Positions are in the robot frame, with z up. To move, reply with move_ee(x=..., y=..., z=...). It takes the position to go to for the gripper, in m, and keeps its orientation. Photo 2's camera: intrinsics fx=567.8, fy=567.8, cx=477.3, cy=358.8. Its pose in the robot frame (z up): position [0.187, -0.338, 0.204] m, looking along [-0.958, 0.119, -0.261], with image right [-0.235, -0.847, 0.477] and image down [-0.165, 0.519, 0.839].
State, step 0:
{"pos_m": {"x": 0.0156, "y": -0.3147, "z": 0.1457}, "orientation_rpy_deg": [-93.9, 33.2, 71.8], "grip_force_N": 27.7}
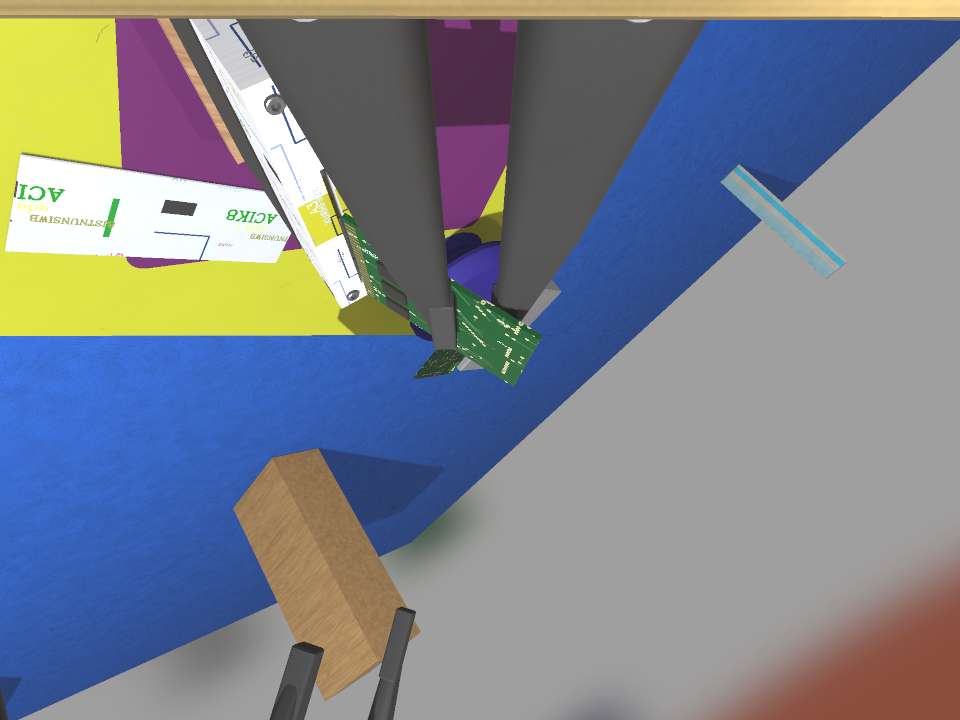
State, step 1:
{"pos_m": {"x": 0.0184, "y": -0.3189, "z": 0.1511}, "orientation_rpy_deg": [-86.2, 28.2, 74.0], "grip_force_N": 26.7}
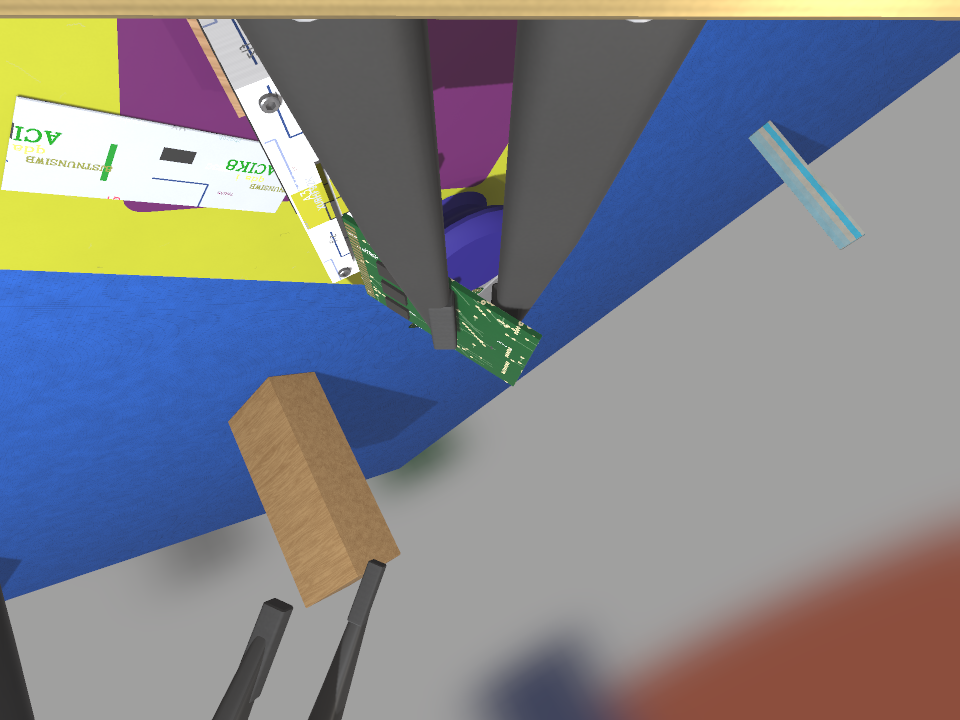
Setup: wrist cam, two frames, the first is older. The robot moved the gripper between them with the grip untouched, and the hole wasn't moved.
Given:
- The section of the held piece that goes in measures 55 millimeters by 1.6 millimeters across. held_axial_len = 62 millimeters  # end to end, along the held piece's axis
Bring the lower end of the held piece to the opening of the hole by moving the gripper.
move_ee(x=0.0236, y=-0.3214, z=0.1388)

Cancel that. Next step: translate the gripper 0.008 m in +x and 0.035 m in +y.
move_ee(x=0.0264, y=-0.2839, z=0.1511)
